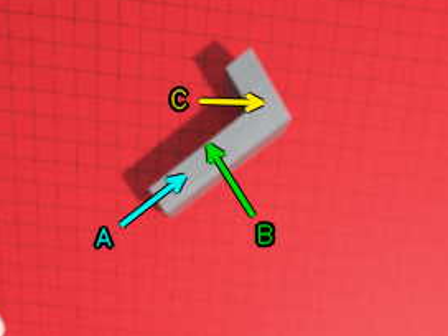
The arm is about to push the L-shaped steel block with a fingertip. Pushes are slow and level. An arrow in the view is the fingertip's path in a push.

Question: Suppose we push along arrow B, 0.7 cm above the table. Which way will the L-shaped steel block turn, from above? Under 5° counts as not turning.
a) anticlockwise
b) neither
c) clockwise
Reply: c
